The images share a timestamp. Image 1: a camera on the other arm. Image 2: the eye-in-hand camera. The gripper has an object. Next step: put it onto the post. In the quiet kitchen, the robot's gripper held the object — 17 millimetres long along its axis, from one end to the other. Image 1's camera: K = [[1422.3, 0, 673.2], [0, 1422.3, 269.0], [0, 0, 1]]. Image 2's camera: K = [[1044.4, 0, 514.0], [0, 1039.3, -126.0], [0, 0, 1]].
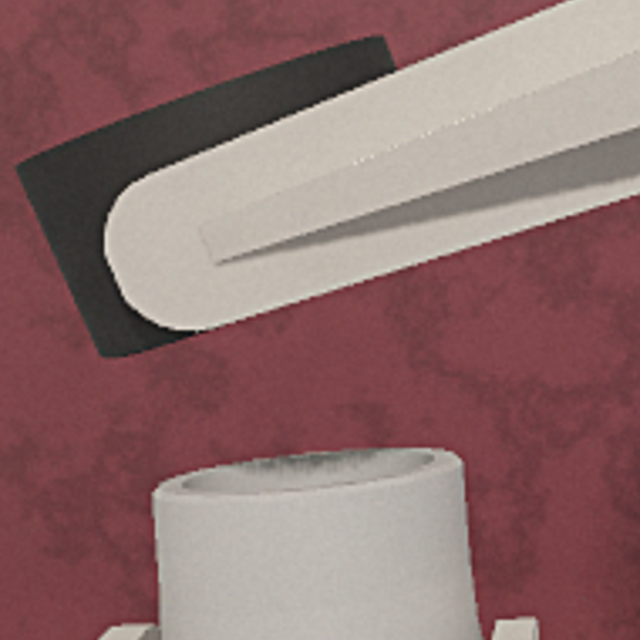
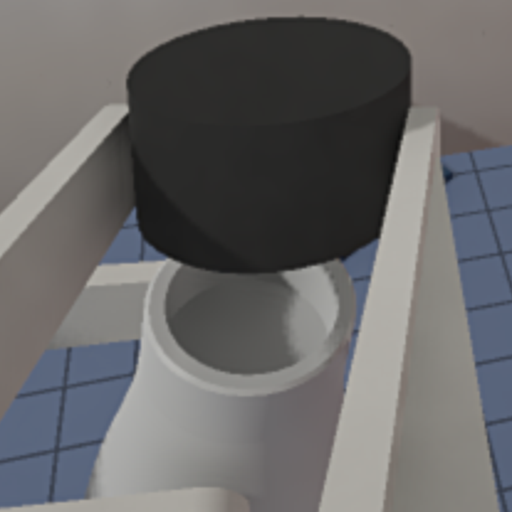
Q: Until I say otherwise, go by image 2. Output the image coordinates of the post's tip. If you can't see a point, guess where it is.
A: (253, 299)

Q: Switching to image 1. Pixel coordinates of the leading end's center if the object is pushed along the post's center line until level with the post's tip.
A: (297, 469)

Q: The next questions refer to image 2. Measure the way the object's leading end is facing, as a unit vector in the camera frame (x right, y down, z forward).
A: [-0.01, 0.98, 0.21]

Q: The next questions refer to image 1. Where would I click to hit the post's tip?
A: (311, 469)

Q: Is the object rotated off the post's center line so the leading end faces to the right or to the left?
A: right

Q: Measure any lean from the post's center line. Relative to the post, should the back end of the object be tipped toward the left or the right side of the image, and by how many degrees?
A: Toward the right side, 18 degrees

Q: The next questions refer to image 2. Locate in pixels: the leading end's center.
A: (278, 197)

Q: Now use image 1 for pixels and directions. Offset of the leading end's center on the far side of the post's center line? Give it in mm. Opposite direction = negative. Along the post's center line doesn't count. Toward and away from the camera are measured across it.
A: 1.5

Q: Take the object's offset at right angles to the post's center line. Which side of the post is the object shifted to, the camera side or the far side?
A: The far side, 1.5 mm.

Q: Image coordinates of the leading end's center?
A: (283, 284)

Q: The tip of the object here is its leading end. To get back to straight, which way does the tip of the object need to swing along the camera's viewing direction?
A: Toward the camera

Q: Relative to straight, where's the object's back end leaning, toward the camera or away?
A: It's leaning toward the camera.

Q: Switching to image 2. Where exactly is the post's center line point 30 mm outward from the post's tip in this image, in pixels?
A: (281, 116)

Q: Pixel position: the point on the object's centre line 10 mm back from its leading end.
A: (275, 120)

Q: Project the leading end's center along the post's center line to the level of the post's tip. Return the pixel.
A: (264, 290)

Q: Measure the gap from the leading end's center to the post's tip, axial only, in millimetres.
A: 16.2

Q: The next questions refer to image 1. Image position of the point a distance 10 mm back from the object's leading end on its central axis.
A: (238, 177)

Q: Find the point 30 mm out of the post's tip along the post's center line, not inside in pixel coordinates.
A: (284, 124)
